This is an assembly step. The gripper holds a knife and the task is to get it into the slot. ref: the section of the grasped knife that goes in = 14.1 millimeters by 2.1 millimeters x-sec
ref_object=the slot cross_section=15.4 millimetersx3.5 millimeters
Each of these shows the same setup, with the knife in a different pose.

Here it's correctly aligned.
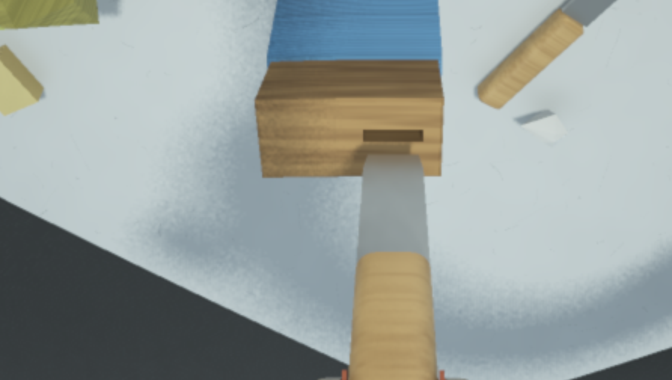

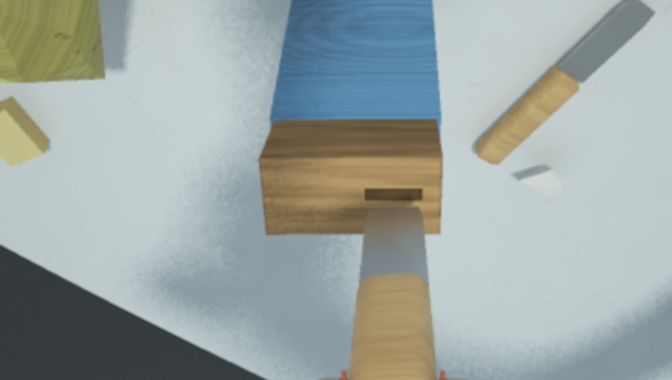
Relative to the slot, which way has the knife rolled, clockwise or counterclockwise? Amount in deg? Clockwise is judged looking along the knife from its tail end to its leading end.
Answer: 5 degrees counterclockwise
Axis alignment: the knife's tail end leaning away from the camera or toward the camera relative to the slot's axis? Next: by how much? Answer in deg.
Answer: 7 degrees toward
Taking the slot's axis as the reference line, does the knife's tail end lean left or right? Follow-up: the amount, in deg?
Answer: 0 degrees
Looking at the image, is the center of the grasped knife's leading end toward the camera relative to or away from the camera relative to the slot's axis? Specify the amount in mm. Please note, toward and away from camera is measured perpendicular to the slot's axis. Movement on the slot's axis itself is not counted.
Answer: 0 mm
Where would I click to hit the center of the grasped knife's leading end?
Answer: (394, 210)

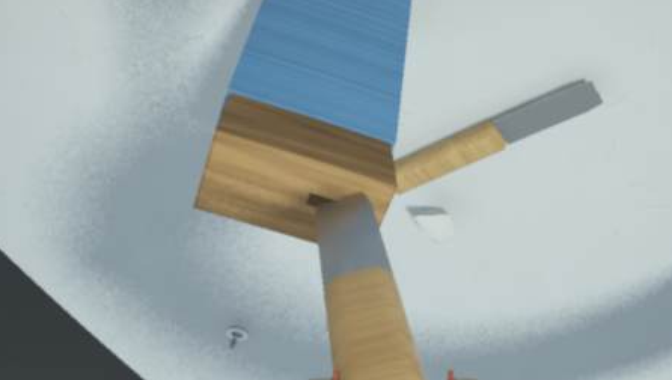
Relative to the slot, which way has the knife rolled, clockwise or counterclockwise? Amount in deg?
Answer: 31 degrees counterclockwise
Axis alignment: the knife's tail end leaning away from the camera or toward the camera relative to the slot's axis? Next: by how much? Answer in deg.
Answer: 5 degrees toward
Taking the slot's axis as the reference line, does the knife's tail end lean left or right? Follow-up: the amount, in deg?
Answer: 4 degrees right
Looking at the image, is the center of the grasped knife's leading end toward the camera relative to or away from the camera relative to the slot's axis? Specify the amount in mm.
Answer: 3 mm toward
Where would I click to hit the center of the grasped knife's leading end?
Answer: (341, 201)
